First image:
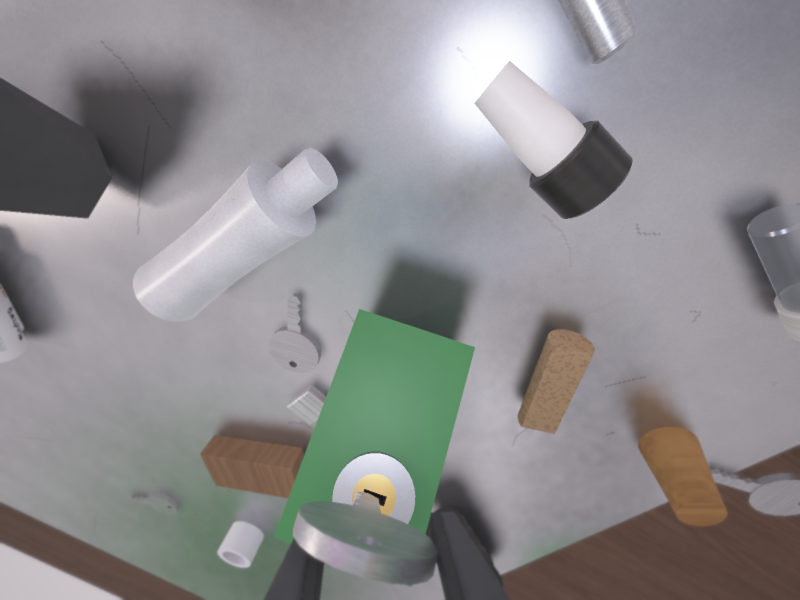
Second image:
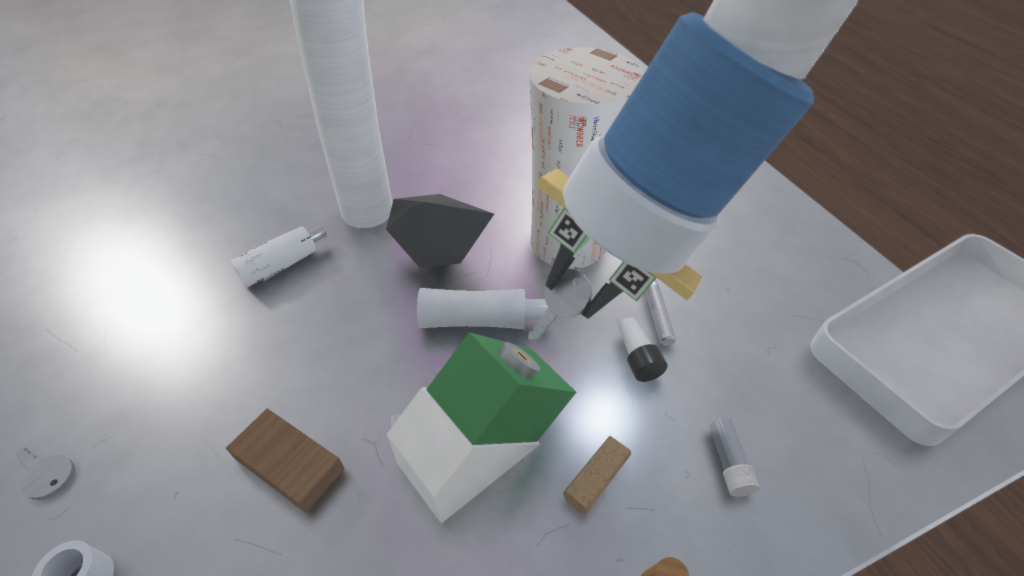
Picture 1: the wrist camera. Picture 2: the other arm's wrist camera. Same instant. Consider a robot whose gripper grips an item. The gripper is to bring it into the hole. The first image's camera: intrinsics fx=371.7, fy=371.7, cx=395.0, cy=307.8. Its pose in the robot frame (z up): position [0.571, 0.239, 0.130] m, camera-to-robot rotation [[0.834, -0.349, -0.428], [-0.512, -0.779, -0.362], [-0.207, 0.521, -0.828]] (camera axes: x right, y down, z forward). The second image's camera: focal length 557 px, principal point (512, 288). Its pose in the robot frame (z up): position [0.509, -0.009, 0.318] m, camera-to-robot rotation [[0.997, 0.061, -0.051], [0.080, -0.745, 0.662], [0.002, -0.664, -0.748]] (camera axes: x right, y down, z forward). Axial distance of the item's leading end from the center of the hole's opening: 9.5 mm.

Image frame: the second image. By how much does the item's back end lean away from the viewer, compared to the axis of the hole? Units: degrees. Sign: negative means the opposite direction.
-1
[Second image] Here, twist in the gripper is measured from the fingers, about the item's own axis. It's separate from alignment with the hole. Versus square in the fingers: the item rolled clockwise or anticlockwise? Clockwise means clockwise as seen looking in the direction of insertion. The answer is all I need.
clockwise
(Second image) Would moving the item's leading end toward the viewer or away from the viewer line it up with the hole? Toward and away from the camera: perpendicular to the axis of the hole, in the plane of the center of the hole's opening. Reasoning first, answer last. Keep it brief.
Tip at (530, 339), hole at (522, 356)
Gap along the axis ≈ 9.5 mm
Pushed straight in, it lands at (519, 352)
Its miss has a component of 0.9 px away from the viewer
Scale that way ≈ 0.42 px/mm
Offset = 0.9 / 0.42 = 2.1 mm
Final answer: toward
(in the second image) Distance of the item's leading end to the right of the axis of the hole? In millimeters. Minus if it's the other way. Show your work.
Tip at (530, 339), hole at (522, 356)
Gap along the axis ≈ 9.5 mm
Pushed straight in, it lands at (519, 352)
Its miss has a component of 4.1 px to the left
Scale that way ≈ 1.87 px/mm
Offset = 4.1 / 1.87 = 2.2 mm
Final answer: -2.2
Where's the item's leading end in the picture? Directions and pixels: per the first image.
(364, 497)
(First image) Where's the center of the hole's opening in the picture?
(374, 497)
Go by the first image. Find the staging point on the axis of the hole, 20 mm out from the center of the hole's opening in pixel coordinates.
(373, 514)
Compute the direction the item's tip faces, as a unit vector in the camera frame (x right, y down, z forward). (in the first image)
[-0.09, 0.27, 0.96]
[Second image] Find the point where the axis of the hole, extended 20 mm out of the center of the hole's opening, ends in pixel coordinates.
(544, 326)
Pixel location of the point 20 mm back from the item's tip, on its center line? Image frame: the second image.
(553, 310)
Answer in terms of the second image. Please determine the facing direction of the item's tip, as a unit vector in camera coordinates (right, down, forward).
[-0.62, 0.77, 0.16]
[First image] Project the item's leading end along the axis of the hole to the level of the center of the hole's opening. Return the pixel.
(365, 490)
